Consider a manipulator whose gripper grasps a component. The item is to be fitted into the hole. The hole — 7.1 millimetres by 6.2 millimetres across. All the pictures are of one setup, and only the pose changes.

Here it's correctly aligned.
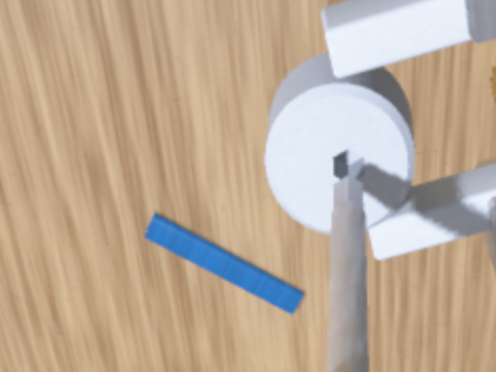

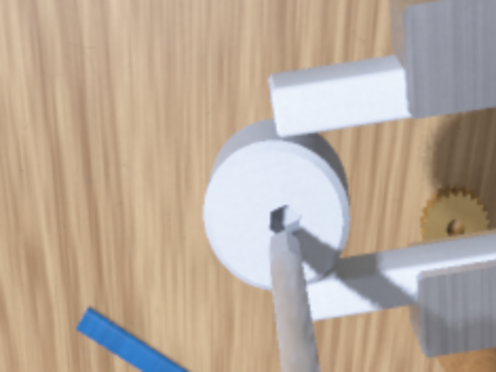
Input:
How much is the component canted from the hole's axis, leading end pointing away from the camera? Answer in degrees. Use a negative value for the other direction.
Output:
-3
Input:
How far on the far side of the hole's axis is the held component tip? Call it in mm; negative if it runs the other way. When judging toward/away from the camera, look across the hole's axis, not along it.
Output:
1.8
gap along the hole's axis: 7.6 mm

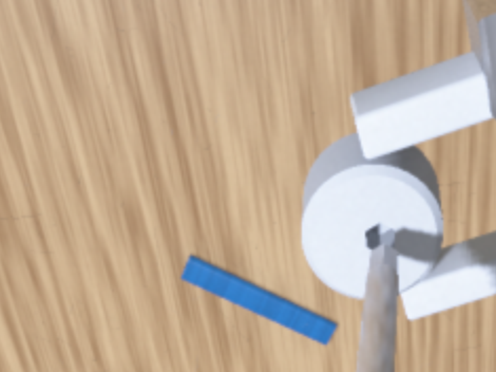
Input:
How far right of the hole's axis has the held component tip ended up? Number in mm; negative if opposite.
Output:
0.7
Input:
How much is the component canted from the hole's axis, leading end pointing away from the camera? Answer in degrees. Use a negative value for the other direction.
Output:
7
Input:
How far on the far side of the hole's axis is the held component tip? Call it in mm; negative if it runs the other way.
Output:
-1.2
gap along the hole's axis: 9.9 mm

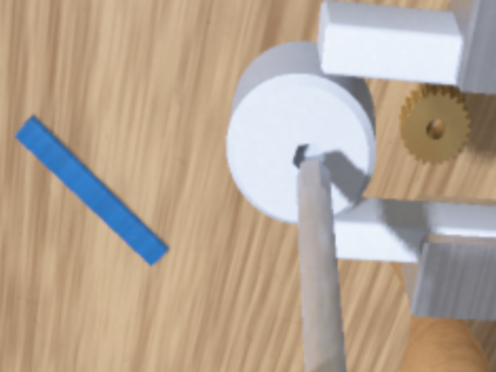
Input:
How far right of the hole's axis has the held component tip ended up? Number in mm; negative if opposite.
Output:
0.8
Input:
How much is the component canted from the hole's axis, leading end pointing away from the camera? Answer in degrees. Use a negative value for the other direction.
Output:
-1
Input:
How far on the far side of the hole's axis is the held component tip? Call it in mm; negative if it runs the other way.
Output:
-3.5
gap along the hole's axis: 12.6 mm

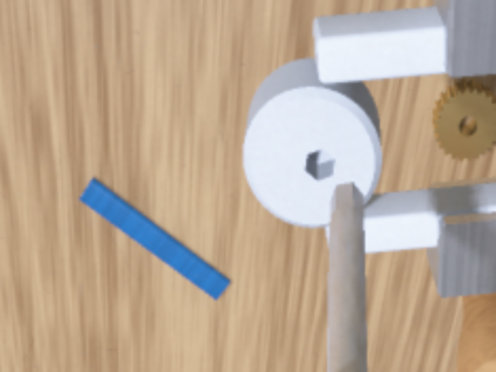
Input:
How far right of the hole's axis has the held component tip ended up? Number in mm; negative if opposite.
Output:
5.6
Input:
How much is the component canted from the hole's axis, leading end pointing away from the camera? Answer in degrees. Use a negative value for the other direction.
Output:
0
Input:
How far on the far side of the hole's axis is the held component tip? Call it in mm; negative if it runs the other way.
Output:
-6.9
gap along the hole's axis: 27.1 mm

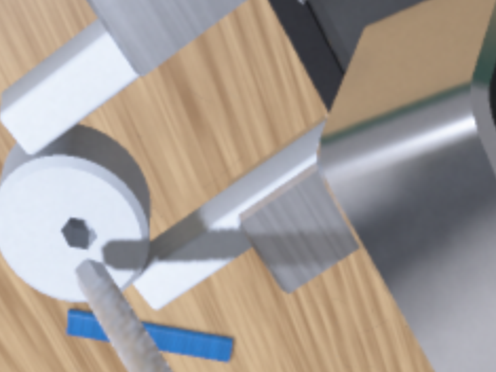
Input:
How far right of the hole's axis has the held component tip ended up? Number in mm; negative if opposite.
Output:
2.9
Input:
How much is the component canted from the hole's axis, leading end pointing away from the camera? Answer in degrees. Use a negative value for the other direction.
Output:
10
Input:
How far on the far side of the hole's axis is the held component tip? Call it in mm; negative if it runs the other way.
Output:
3.1
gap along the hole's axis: 8.4 mm

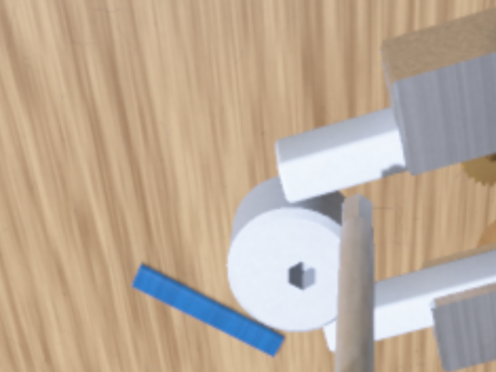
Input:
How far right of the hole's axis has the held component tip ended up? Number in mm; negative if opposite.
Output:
11.2
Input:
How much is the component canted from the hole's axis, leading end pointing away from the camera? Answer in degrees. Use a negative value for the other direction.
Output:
2
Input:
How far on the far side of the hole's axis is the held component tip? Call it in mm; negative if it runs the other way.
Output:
-23.3
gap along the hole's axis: 13.7 mm

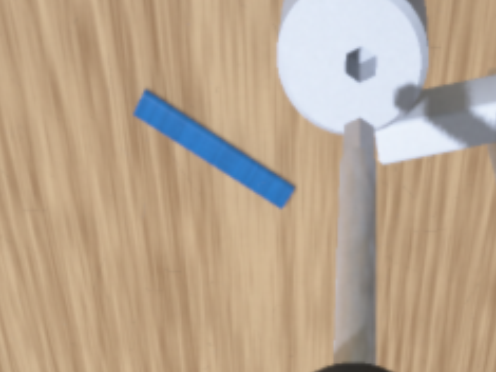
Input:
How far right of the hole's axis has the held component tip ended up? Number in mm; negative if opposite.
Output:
0.0
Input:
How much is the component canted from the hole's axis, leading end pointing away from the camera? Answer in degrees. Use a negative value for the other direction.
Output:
0
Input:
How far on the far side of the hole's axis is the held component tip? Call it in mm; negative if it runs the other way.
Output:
-0.1
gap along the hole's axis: 24.5 mm
